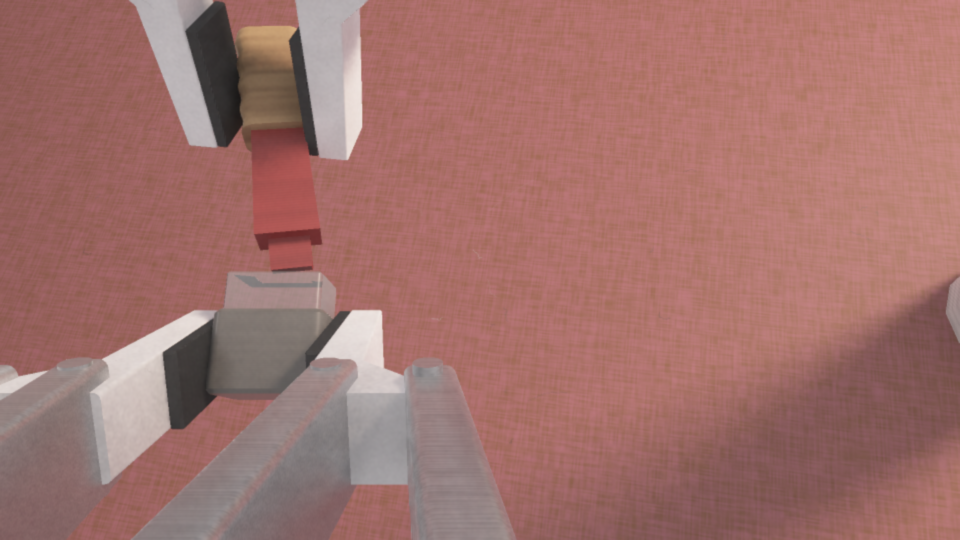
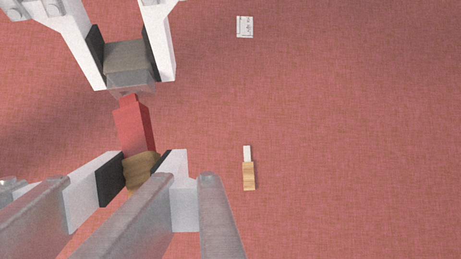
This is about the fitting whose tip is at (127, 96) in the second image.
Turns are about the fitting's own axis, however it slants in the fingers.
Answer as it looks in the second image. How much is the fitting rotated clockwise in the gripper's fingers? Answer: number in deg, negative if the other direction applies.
-11
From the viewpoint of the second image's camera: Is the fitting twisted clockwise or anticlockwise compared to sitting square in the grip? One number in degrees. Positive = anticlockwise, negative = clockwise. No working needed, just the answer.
+11
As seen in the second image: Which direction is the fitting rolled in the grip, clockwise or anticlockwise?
Anticlockwise
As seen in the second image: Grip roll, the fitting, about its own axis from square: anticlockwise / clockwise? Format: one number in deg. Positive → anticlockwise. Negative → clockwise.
+11
